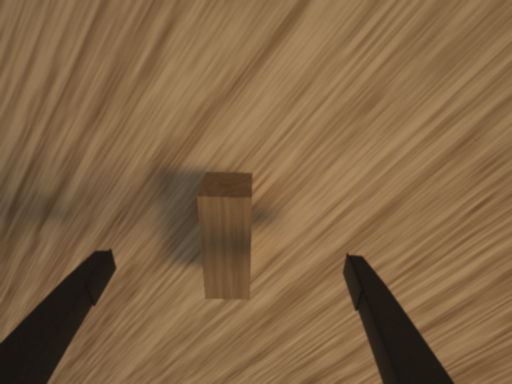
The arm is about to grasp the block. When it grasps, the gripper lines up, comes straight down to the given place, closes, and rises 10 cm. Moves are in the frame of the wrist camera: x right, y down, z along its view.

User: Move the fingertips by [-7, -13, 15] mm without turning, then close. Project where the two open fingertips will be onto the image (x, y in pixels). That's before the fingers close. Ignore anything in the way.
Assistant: [113, 224] and [319, 228]

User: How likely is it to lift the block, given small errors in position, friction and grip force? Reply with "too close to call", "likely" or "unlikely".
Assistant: likely

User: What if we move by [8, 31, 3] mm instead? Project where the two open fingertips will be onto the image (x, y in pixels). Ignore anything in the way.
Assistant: [136, 331] and [361, 335]

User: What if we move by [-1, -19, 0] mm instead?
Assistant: [111, 212] and [341, 217]

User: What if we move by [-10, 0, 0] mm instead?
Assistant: [90, 258] and [320, 263]
